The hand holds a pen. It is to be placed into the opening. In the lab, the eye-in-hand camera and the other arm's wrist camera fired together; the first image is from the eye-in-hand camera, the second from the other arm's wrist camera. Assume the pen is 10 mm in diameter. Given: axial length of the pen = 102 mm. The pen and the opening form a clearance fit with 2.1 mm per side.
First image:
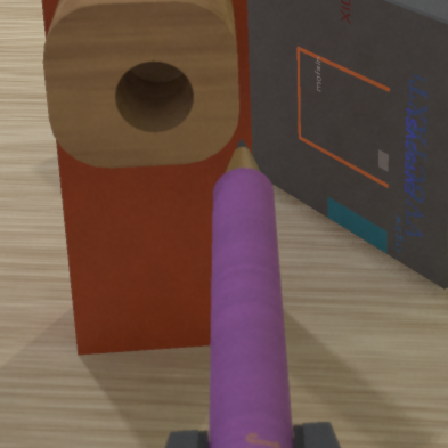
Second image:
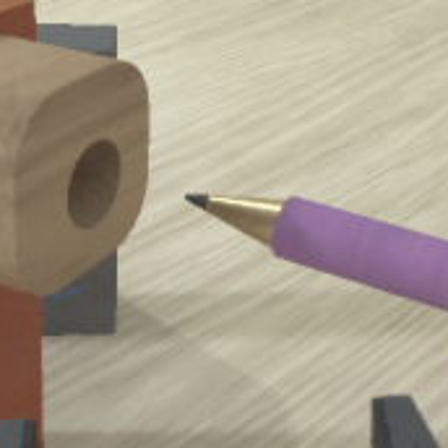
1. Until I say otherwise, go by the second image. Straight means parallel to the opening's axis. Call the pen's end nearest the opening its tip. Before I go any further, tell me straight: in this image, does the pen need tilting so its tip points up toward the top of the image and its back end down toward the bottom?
No
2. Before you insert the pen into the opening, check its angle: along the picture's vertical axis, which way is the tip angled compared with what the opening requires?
Up
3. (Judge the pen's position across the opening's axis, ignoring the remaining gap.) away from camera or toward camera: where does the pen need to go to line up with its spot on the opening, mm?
toward camera, 17 mm
